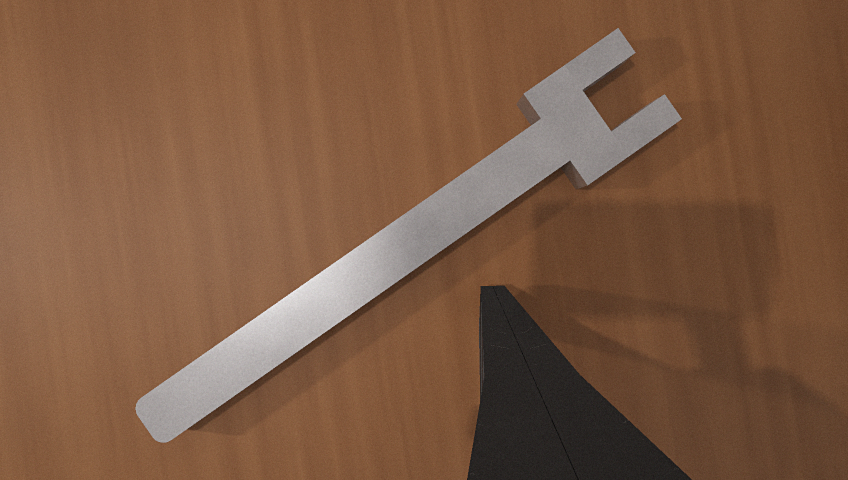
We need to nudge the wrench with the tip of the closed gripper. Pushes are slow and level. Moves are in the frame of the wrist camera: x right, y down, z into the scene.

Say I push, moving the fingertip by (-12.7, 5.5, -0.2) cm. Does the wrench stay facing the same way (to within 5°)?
Yes
